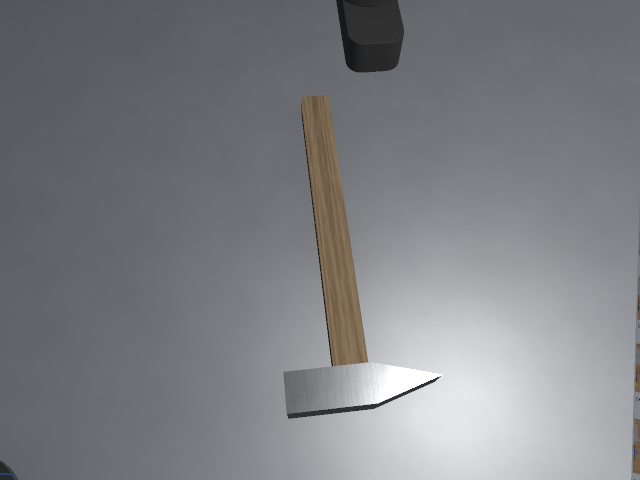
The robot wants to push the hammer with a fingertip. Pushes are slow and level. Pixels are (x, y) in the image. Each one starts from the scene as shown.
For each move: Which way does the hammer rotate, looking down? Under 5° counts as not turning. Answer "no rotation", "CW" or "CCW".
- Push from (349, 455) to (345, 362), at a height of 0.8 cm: no rotation
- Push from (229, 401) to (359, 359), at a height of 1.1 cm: no rotation
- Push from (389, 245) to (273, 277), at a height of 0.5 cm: CCW
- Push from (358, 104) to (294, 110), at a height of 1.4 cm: CCW
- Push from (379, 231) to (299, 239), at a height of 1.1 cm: CCW
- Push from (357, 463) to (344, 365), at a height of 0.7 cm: no rotation
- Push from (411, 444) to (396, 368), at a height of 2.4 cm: CCW
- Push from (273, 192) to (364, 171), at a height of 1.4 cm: CW
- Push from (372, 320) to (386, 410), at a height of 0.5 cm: CW
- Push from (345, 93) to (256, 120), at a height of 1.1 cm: CCW
